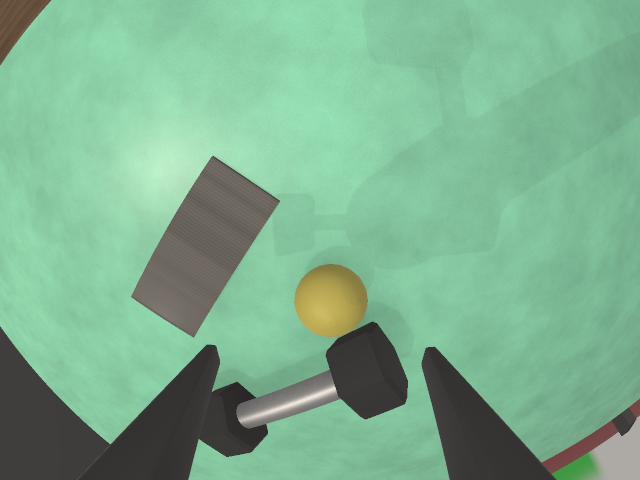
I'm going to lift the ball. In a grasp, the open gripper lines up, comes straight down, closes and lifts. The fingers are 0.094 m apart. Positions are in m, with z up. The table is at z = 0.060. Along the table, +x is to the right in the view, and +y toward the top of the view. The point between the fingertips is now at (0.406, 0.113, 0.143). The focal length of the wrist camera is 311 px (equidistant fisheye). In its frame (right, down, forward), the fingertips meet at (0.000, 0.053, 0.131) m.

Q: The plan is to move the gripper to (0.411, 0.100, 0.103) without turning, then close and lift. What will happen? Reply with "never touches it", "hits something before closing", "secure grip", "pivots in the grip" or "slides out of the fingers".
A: slides out of the fingers

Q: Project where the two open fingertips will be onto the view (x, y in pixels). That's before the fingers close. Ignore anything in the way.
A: (249, 323) and (410, 324)

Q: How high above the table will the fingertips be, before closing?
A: 0.043 m

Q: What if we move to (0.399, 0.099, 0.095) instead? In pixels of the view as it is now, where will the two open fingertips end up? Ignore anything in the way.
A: (233, 315) and (388, 318)

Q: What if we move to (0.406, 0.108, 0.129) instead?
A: (227, 343) and (414, 345)

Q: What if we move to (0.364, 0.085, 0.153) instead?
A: (153, 395) and (332, 412)

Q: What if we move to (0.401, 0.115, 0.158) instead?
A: (198, 372) and (420, 377)

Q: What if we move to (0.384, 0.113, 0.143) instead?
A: (175, 349) and (376, 358)

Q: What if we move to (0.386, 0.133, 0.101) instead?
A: (200, 272) and (373, 275)

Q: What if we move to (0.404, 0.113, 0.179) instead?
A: (190, 415) and (439, 419)
